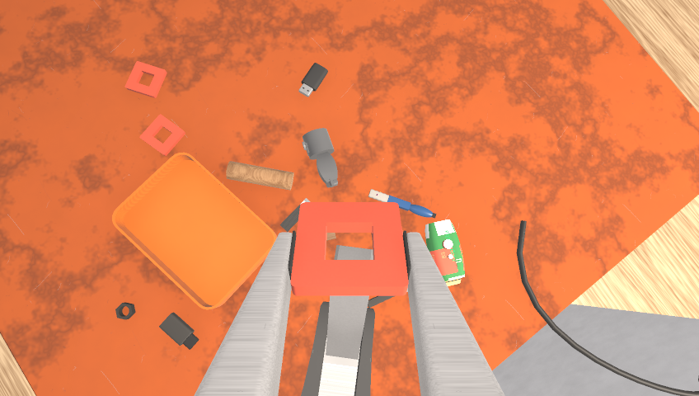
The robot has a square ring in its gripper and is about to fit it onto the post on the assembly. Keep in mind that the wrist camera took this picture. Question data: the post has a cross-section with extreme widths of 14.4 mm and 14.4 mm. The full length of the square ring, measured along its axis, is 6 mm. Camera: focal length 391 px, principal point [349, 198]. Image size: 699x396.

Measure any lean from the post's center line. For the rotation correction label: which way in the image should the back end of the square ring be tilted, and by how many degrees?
Right, 4°
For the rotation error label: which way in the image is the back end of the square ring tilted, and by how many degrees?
Left, 4°
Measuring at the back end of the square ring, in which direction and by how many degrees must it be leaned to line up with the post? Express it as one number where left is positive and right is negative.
-4°
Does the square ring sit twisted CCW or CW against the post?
It sits twisted 6° CCW.
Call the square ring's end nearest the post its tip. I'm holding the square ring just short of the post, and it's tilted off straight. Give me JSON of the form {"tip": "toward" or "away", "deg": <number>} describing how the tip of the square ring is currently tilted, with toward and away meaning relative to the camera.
{"tip": "away", "deg": 5}
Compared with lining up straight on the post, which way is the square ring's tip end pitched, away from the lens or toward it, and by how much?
Away from the lens, 5°
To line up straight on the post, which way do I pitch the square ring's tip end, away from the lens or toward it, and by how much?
Toward the lens, 5°
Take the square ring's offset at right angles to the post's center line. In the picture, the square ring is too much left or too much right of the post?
Too much left
